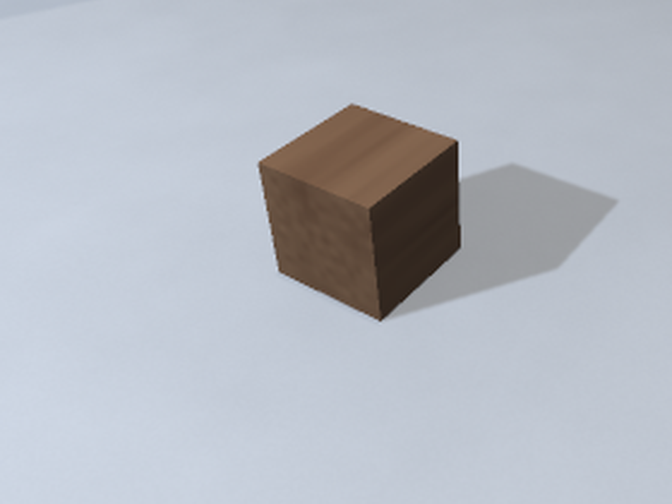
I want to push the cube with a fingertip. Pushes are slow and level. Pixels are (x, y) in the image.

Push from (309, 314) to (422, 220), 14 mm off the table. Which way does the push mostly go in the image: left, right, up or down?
right

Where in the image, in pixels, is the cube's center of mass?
(365, 208)

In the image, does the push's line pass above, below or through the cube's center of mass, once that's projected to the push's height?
Below it

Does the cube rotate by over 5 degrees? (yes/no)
yes
